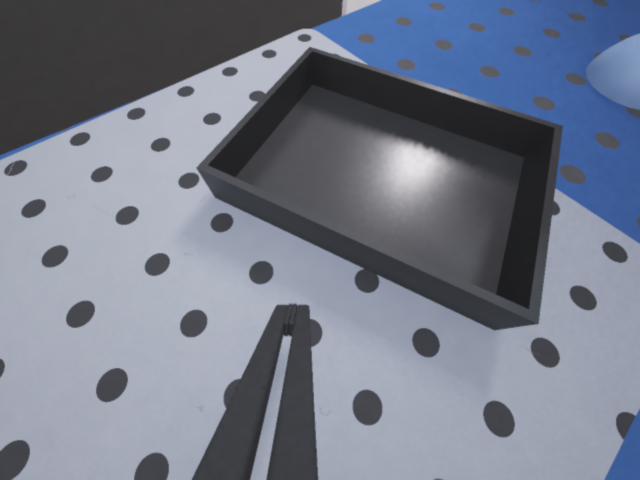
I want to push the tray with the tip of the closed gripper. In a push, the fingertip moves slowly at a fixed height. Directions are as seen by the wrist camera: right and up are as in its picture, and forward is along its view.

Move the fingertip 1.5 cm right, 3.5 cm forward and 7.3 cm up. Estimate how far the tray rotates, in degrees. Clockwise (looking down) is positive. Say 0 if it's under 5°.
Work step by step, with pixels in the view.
The push goes from (292, 309) to (326, 163).
In the view, it goes mostly up.
The center of mass is at (382, 169). Projected to the push's height, it's at (385, 161).
The push's line passes left of the center of mass.
Pushing up, left of the center of mass, turns it clockwise.
Answer: 19
